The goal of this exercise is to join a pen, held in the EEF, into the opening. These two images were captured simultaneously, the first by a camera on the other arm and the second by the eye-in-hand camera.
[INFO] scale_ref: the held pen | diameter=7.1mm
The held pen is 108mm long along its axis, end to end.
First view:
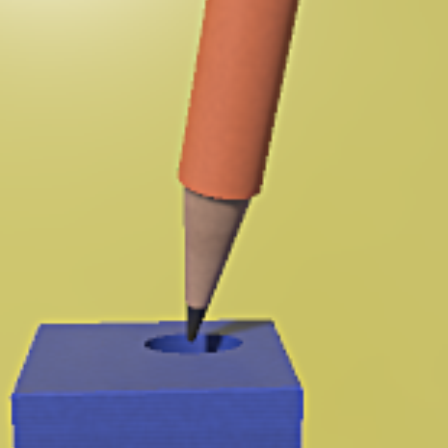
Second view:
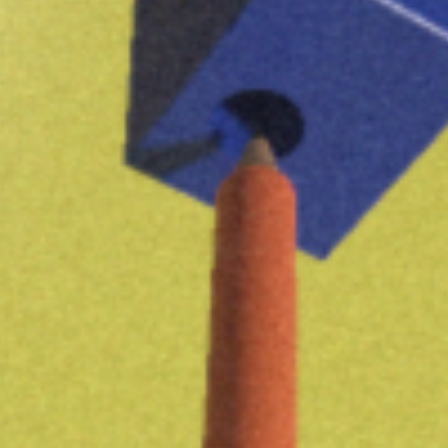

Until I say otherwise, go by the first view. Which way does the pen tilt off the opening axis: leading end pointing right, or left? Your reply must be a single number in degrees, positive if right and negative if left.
-10

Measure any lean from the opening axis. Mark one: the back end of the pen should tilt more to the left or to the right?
left

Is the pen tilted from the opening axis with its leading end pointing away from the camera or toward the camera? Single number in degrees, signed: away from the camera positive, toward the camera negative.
16

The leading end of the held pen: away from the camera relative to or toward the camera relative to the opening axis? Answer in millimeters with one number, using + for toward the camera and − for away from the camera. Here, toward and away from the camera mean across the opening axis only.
-0.3
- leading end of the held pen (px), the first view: (190, 340)
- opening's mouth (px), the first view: (193, 343)
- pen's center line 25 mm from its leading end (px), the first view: (242, 56)
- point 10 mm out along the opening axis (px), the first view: (192, 228)
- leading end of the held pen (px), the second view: (257, 131)
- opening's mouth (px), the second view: (257, 126)
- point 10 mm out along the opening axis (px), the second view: (255, 206)
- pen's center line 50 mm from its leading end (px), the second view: (250, 416)
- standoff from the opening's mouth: 0.2 mm
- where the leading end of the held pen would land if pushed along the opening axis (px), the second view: (257, 130)
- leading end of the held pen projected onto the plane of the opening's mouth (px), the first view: (190, 342)
